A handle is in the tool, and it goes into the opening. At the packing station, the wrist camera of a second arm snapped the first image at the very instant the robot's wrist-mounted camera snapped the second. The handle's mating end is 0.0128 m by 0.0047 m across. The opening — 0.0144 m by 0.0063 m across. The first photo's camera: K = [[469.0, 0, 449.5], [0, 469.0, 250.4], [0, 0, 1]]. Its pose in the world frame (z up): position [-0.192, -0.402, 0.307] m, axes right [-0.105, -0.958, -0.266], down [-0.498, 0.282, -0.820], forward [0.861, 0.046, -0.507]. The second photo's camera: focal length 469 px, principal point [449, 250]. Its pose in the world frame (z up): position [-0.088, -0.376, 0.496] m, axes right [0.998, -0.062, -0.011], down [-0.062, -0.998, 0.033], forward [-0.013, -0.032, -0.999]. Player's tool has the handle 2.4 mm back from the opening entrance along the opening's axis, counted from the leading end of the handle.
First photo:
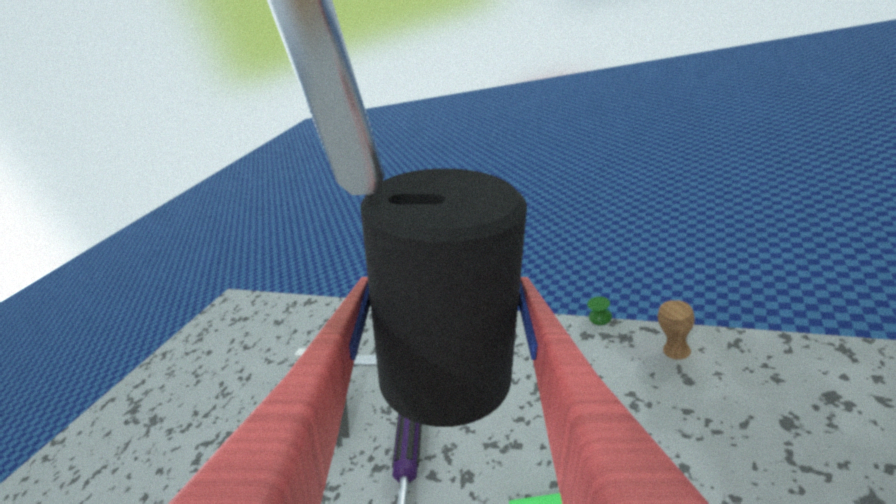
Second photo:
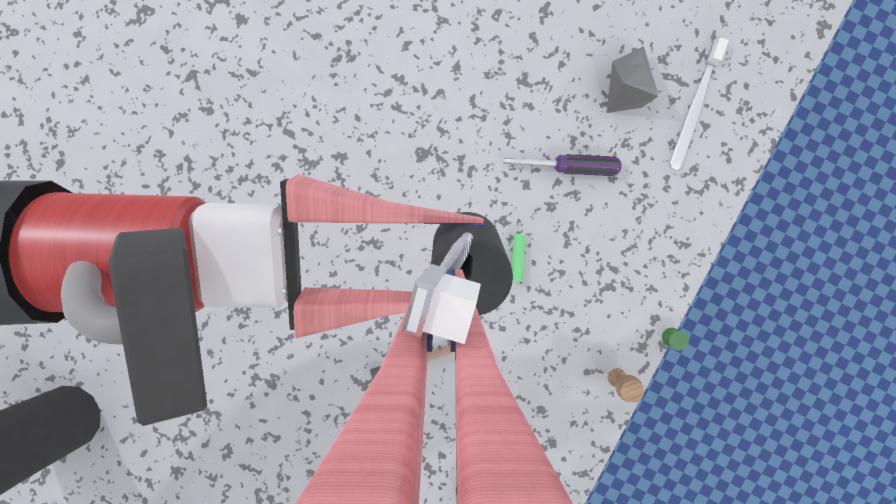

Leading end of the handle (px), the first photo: [365, 191]
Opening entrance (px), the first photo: [416, 199]
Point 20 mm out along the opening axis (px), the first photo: [413, 119]
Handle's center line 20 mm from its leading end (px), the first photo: [338, 114]
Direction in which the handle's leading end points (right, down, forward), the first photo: [0.19, 0.78, 0.59]
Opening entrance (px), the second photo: [466, 267]
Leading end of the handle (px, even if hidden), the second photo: [465, 244]
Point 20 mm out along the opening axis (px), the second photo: [467, 281]
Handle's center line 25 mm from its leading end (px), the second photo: [461, 249]
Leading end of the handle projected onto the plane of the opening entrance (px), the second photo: [465, 243]
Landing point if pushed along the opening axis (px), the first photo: [366, 200]
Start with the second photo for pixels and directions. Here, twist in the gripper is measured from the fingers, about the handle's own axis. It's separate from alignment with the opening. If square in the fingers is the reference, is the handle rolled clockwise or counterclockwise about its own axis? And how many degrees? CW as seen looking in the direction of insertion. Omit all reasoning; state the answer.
15 degrees clockwise
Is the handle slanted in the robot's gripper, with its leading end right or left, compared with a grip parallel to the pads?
Right
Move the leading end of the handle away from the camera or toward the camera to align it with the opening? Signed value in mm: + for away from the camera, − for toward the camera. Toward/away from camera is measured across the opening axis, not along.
13
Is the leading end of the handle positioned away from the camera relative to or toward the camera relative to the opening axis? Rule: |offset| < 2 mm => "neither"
Toward
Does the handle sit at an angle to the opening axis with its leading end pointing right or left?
Right
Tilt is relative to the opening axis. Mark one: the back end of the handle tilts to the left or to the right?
left
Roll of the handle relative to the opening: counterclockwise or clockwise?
Clockwise
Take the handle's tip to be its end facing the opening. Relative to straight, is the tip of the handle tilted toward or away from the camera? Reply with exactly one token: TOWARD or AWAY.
AWAY
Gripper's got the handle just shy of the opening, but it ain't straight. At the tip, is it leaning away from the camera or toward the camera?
Away
